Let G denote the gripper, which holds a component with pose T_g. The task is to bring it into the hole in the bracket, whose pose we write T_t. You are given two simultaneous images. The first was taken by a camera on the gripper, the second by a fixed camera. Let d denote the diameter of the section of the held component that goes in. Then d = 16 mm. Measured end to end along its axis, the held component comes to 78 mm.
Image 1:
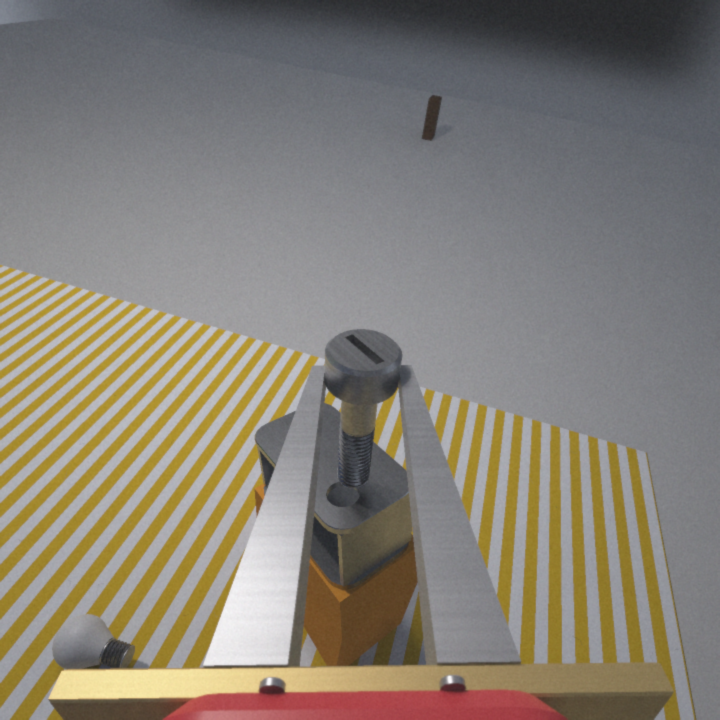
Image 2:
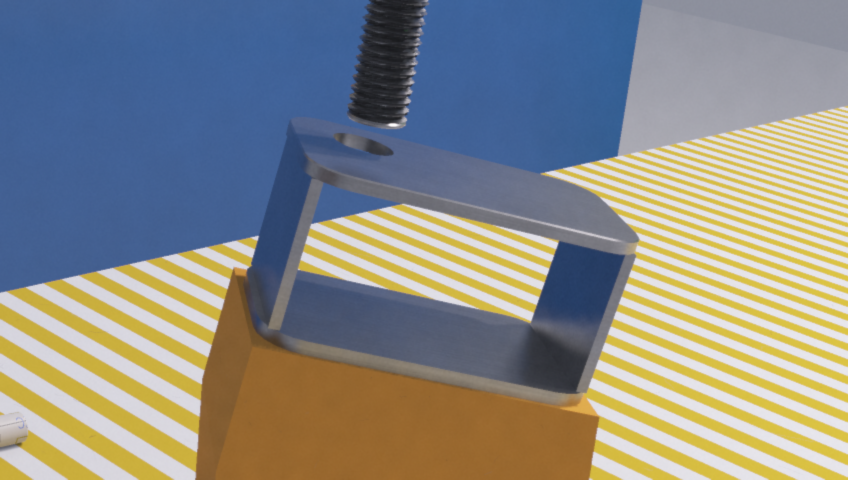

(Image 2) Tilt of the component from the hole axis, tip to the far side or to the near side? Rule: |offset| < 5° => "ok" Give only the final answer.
ok

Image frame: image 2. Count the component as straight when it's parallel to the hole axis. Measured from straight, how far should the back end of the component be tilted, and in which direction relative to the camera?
2°, away from the camera

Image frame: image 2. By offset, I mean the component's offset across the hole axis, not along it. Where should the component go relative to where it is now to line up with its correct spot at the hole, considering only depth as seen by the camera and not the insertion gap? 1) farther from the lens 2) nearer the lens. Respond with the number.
1

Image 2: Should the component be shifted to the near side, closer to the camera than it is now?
No

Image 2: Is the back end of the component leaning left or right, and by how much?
Left, 6°

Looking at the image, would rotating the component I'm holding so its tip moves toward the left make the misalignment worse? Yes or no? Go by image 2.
No
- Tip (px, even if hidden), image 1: (353, 476)
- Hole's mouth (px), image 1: (342, 493)
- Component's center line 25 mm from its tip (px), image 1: (356, 441)
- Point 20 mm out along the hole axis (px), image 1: (341, 464)
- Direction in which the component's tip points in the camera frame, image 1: [-0.07, 0.79, 0.61]
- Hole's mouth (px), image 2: (363, 144)
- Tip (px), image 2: (375, 120)
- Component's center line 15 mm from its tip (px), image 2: (386, 63)
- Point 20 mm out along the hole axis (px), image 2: (385, 71)
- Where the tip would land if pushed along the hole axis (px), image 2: (366, 150)
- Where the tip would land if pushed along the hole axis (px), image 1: (353, 488)

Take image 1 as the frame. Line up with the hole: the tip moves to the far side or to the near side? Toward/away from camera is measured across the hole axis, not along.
Near side
